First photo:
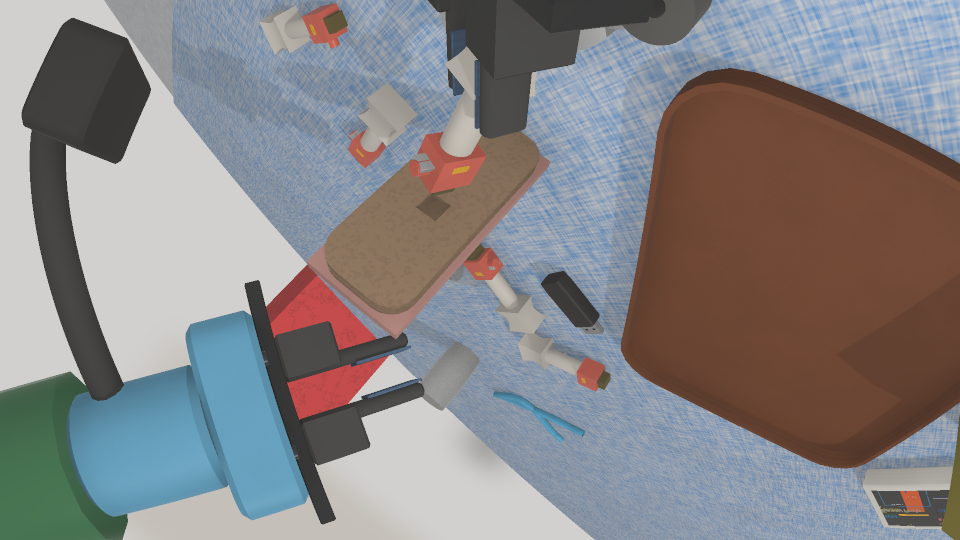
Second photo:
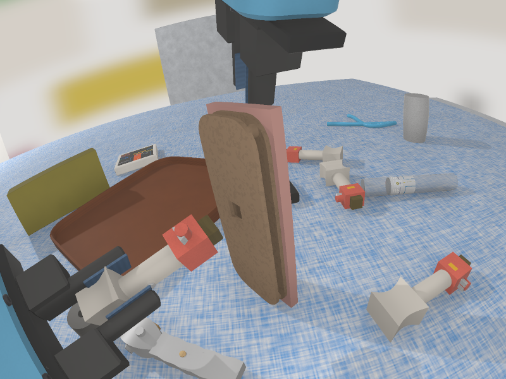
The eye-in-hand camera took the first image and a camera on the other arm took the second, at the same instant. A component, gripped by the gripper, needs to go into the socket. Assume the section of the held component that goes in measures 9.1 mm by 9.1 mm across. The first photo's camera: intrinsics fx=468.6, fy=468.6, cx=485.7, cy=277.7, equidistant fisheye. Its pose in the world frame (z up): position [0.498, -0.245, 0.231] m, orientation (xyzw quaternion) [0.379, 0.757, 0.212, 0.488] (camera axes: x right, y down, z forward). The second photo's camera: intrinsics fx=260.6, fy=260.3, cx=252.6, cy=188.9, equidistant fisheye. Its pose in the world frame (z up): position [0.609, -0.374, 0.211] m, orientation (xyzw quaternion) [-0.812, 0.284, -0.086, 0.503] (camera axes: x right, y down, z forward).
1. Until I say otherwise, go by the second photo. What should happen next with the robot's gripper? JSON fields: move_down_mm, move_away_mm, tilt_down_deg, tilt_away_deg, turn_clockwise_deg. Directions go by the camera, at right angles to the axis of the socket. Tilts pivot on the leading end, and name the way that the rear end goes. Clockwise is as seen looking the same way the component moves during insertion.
{"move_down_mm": -1.6, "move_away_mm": 0.0, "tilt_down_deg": -7, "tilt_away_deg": -14, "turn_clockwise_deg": -22}
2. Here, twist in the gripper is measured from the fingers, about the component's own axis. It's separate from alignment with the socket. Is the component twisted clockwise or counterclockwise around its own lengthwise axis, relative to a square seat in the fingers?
counterclockwise
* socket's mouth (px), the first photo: [433, 206]
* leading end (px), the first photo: [436, 185]
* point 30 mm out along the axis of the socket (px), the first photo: [441, 155]
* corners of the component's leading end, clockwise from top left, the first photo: [420, 178], [440, 174], [451, 191], [431, 196]
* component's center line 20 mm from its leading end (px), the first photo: [456, 145]
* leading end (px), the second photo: [215, 226]
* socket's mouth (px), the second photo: [235, 211]
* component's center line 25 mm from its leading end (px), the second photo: [167, 260]
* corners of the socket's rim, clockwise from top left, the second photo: [227, 199], [239, 206], [243, 224], [231, 216]
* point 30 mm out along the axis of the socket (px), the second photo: [175, 243]
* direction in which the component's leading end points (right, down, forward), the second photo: [0.79, -0.56, 0.27]
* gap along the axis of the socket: 11 mm
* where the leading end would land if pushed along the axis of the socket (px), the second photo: [237, 214]
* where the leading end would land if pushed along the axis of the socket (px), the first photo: [433, 202]
